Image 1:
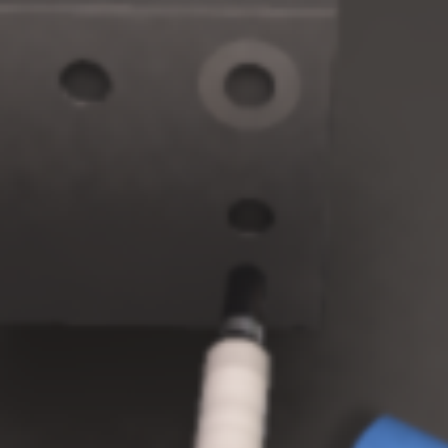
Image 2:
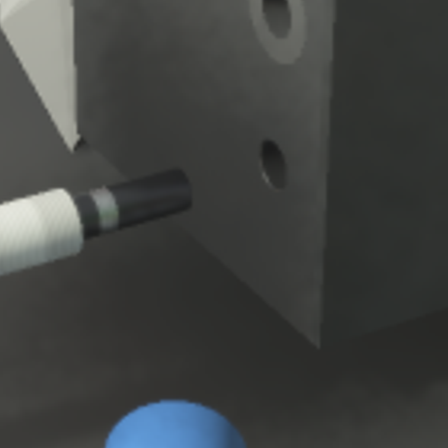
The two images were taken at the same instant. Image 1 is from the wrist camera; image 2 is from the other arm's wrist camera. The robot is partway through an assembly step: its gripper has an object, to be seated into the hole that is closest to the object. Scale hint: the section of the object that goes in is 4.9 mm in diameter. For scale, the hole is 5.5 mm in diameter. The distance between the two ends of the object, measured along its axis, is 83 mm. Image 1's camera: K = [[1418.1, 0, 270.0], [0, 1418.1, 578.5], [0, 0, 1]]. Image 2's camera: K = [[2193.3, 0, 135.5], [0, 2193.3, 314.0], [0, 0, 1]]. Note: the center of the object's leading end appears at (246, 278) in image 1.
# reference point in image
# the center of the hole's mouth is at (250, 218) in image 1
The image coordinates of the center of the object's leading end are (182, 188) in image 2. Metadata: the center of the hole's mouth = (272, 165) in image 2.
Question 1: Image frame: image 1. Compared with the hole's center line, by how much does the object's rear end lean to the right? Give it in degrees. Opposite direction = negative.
-2

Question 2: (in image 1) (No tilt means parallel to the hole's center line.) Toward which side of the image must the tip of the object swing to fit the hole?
Left

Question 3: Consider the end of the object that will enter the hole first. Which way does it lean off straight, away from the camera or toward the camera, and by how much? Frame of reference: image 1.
Toward the camera, 2°

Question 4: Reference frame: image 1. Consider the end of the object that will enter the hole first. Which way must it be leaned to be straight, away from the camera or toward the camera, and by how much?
Away from the camera, 2°

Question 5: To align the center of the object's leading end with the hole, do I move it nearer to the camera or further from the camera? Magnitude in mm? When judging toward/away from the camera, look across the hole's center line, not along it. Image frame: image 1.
0 mm

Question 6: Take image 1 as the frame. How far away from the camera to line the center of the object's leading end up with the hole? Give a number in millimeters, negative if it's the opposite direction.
0
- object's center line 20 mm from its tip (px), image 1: (233, 403)
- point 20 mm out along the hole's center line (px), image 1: (245, 329)
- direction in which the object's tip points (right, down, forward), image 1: [0.06, -0.81, 0.58]
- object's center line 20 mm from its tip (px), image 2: (14, 236)
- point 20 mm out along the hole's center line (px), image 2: (113, 209)
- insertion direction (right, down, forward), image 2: [0.88, -0.27, 0.40]
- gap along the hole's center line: 11 mm
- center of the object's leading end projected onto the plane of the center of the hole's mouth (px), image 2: (272, 163)
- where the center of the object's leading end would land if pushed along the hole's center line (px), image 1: (249, 217)
